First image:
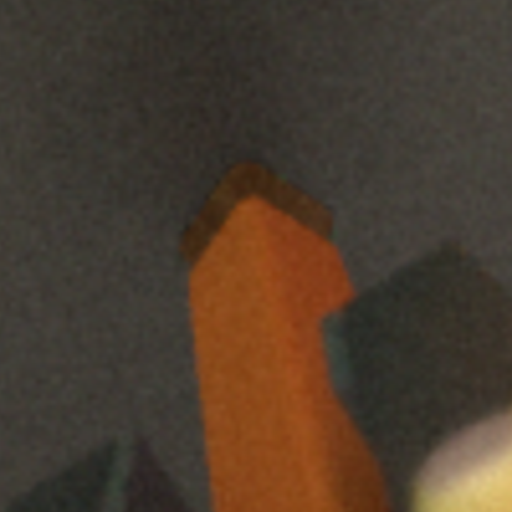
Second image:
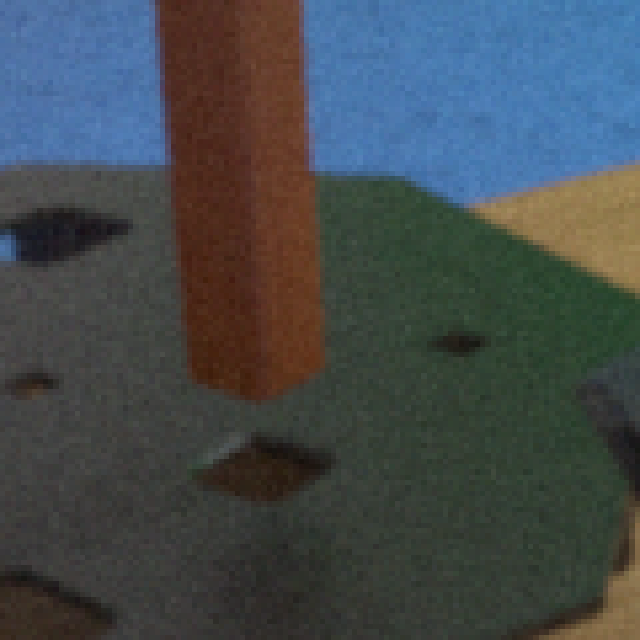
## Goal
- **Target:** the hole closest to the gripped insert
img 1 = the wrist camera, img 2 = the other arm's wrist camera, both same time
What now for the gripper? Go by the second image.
It's lined up and straight, so guide it straight in.
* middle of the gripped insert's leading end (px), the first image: (263,270)
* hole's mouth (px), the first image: (257,237)
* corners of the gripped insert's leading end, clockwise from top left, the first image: (247,190), (347,253), (279,348), (180,287)
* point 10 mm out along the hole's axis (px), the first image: (265,268)
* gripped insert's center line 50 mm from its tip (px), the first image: (319,501)
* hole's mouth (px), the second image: (262,467)
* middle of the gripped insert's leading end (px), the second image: (256,371)
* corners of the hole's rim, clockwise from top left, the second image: (181,475), (256,429), (343,458), (269,507)
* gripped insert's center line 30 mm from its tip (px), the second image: (234,87)
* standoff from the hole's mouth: 11.0 mm
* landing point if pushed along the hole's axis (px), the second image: (264,465)
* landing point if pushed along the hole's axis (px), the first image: (255,236)
